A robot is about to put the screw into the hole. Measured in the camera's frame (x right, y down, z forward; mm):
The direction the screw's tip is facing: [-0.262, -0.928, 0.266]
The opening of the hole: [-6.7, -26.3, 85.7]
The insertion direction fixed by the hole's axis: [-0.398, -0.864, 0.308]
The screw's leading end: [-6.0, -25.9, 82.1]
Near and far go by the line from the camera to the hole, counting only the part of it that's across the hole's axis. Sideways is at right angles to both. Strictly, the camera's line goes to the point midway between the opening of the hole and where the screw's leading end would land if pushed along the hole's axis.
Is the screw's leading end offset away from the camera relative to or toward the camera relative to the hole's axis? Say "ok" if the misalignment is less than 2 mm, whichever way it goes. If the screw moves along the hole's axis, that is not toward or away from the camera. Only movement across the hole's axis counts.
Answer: toward
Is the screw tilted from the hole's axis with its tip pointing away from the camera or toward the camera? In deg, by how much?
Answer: toward, 2°
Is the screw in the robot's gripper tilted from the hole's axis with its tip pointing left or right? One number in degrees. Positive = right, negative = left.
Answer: 9
